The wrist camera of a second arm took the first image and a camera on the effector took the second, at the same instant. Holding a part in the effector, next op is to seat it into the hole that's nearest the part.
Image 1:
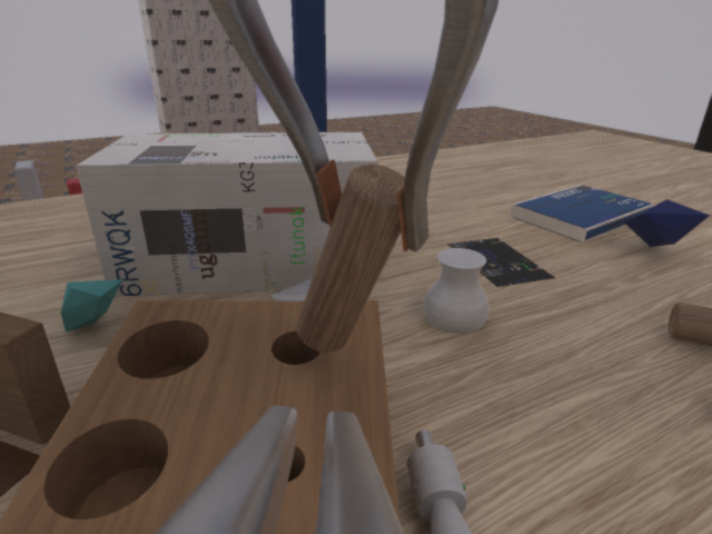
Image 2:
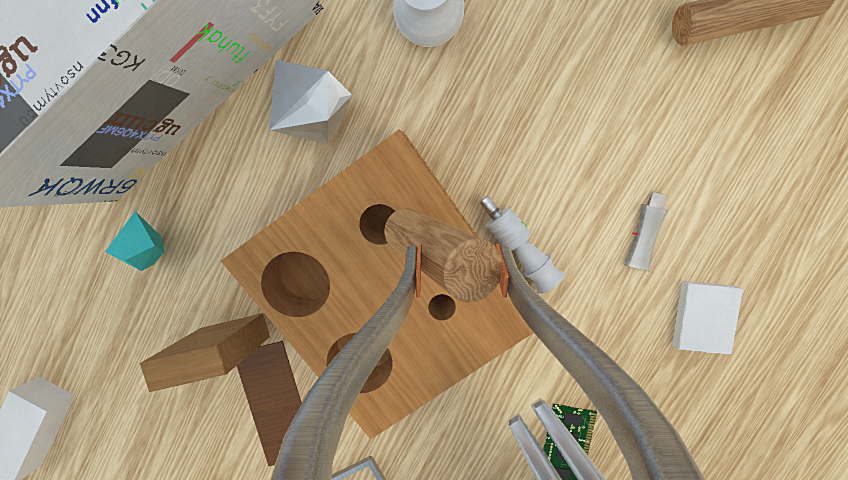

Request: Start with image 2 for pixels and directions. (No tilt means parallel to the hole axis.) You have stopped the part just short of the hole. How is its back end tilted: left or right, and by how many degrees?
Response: Right, 21°

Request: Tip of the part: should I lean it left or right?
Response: Right.

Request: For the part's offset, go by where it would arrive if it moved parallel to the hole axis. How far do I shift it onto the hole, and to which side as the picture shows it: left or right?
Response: 15.6 mm to the left
